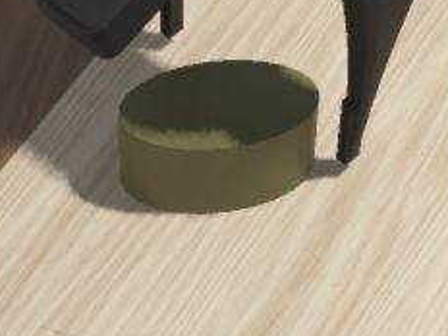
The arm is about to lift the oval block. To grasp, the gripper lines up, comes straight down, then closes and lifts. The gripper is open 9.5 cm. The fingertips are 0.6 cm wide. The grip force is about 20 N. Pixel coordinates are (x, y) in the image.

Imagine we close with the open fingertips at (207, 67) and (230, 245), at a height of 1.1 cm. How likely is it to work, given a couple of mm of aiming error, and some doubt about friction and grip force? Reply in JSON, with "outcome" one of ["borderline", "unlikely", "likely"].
{"outcome": "likely"}
